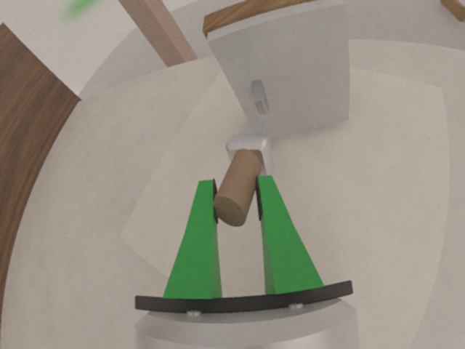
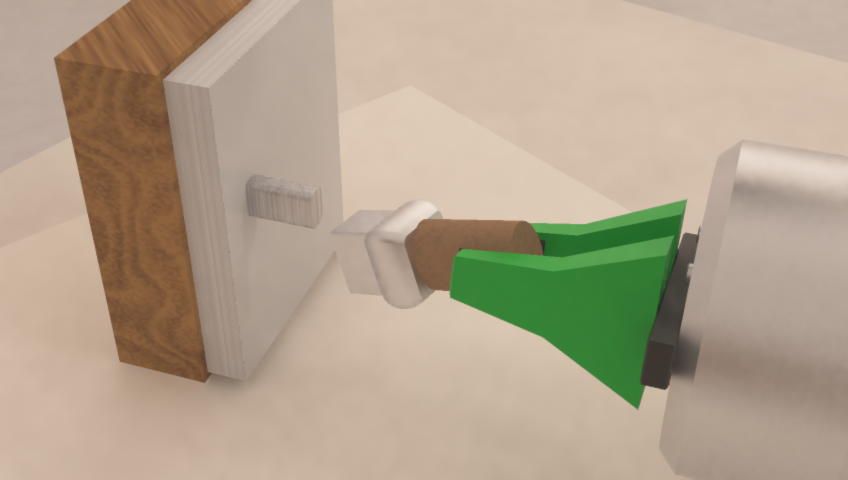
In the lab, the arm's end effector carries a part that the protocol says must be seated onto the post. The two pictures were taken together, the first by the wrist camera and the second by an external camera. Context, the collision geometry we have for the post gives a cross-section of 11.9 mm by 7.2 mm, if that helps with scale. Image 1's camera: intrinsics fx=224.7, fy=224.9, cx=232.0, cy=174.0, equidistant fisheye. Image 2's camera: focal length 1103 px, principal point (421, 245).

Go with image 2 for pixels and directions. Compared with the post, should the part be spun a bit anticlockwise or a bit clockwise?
anticlockwise

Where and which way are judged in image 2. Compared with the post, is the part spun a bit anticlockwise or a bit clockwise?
clockwise

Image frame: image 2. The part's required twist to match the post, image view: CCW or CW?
CCW

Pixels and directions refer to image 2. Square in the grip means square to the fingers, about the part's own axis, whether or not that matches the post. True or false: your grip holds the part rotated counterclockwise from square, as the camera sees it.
True

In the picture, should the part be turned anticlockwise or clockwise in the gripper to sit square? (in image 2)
clockwise

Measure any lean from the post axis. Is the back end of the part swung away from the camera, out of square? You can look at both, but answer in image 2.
No

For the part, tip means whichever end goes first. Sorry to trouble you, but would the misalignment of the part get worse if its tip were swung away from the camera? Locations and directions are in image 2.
Yes

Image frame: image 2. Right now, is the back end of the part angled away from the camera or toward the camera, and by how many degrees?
Toward the camera, 24 degrees

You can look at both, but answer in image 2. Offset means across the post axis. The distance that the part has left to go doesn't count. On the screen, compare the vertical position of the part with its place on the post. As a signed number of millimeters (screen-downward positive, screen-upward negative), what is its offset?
+9.9 mm

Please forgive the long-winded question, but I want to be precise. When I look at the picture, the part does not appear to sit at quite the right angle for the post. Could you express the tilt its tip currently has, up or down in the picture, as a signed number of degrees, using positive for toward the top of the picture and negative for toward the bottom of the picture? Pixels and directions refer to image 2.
-7°

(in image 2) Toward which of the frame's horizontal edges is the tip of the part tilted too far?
Toward the bottom edge
